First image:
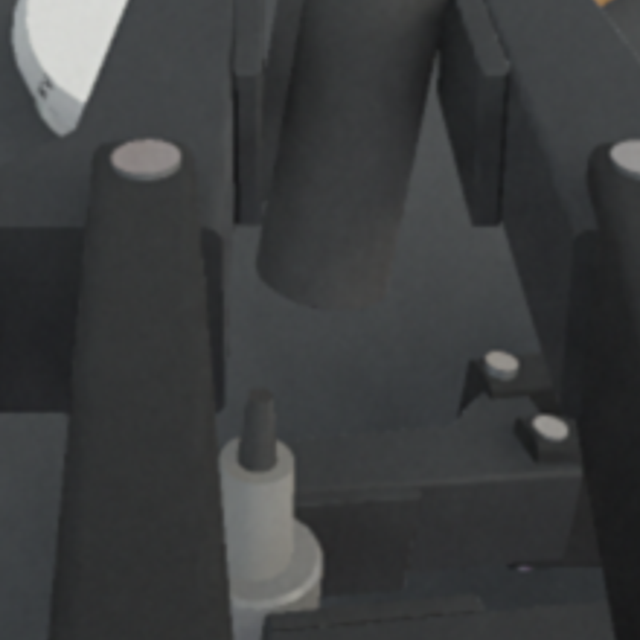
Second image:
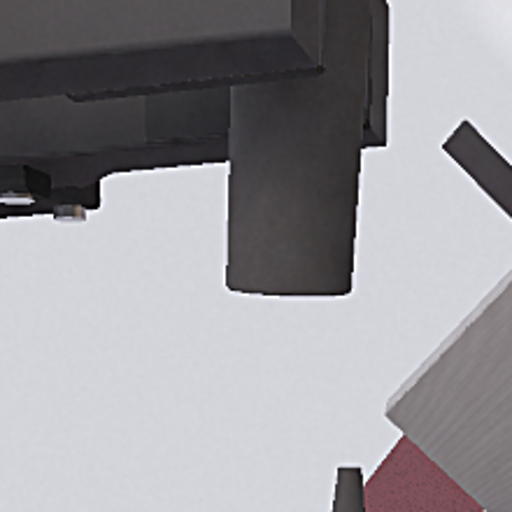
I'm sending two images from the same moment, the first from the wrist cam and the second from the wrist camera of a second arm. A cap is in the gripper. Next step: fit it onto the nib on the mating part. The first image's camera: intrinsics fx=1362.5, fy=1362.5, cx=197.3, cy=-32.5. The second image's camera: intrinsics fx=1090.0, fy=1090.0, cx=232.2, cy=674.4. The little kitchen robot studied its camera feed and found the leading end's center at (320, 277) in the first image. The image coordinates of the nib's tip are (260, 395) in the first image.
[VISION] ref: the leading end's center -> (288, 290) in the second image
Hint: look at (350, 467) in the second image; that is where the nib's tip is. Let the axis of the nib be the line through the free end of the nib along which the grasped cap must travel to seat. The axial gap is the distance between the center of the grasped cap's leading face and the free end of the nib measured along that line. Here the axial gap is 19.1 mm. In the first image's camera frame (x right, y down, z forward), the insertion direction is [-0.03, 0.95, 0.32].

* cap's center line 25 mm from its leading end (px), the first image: (364, 46)
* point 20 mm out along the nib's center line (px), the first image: (269, 236)
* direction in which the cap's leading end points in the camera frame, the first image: [-0.15, 0.95, 0.26]
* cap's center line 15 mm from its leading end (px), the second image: (296, 135)
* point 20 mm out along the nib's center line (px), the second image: (356, 283)
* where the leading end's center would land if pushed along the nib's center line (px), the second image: (285, 470)
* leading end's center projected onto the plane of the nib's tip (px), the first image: (309, 435)
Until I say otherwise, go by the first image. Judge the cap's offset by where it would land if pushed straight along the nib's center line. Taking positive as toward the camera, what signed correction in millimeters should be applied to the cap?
-6 mm
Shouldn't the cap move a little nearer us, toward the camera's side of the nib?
No
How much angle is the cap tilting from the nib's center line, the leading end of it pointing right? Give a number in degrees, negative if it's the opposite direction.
-6
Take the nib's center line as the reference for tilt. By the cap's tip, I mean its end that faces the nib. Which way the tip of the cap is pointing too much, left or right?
It points too much to the left.
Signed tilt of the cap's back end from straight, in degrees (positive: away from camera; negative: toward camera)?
+4°
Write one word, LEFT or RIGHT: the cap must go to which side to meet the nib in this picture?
LEFT
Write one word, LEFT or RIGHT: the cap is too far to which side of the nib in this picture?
RIGHT
